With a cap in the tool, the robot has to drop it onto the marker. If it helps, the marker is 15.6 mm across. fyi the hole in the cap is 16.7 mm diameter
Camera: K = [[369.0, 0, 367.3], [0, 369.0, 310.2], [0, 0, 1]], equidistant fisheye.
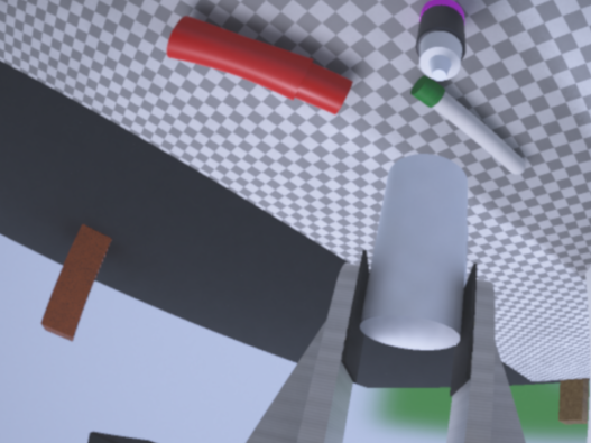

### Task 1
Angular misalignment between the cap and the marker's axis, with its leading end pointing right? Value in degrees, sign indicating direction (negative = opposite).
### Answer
0
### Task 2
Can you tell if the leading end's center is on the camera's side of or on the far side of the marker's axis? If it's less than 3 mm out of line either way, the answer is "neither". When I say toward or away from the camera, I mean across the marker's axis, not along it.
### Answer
neither
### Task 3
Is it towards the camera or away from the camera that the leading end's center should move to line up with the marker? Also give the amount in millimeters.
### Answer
towards, 1.4 mm
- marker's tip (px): (439, 75)
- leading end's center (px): (427, 181)
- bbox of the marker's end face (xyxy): [432, 69, 446, 80]
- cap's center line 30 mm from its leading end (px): (415, 290)
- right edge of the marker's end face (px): (446, 76)
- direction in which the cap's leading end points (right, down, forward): [0.16, -0.92, 0.36]
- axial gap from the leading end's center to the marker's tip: 48.7 mm
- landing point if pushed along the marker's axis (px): (436, 78)
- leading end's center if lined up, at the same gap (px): (431, 178)
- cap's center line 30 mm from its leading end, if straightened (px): (415, 290)
